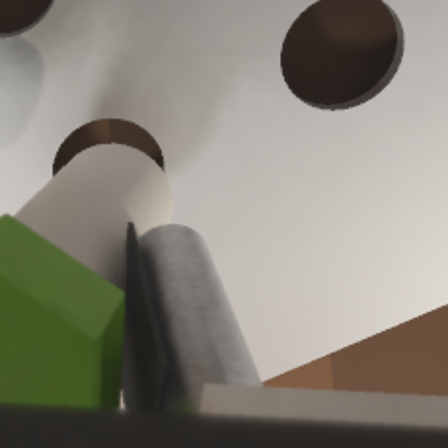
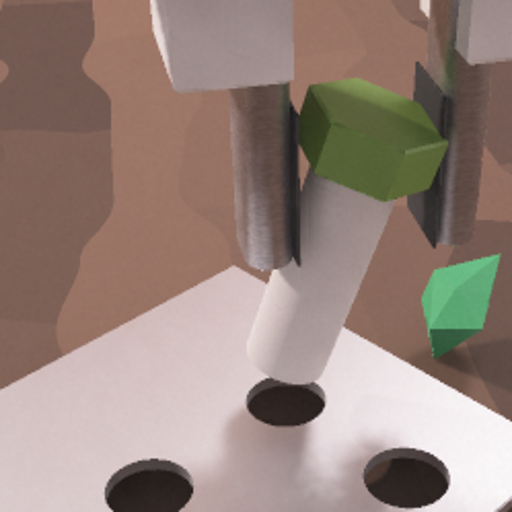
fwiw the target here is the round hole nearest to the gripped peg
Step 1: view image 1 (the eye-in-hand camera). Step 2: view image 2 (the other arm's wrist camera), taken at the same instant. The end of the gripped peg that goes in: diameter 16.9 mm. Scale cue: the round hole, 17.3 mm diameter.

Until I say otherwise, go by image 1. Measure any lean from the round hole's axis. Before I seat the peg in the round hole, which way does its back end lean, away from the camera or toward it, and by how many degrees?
Toward the camera, by 9 degrees.

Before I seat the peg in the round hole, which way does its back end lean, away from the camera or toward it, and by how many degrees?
Toward the camera, by 9 degrees.
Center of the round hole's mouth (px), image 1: (108, 171)
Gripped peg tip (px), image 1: (113, 201)
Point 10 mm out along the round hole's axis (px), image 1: (113, 196)
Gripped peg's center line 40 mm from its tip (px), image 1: (28, 312)
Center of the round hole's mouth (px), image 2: (286, 400)
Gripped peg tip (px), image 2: (285, 357)
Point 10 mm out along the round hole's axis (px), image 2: (285, 363)
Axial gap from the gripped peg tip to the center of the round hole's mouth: 11.7 mm
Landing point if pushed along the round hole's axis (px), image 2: (286, 400)
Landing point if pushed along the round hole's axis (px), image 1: (107, 171)

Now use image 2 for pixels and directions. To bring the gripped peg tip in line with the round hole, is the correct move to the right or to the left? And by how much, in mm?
Left, 0.1 mm
